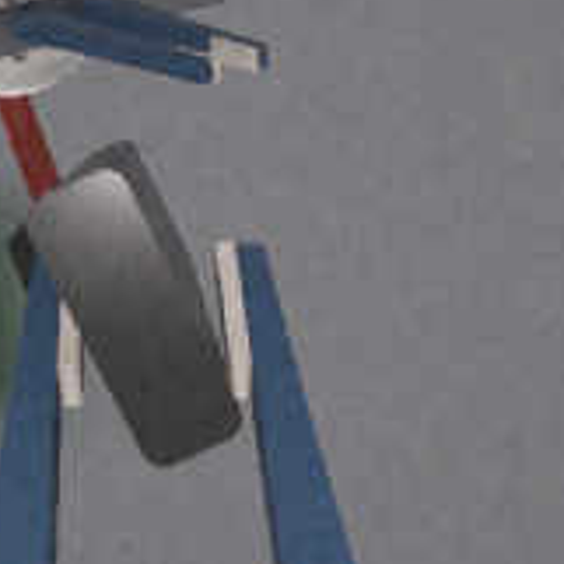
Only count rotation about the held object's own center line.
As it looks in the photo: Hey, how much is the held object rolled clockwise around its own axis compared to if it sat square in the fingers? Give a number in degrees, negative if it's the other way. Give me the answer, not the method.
-23.9
